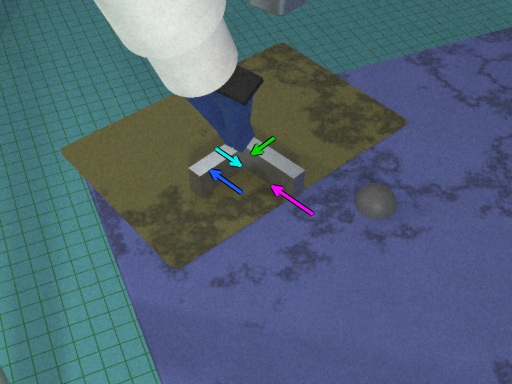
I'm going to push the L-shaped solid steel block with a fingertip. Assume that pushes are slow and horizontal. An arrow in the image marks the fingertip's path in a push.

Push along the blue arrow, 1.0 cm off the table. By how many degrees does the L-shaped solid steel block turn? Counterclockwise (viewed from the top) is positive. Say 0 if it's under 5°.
-21

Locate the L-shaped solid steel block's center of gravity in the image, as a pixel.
[246, 166]
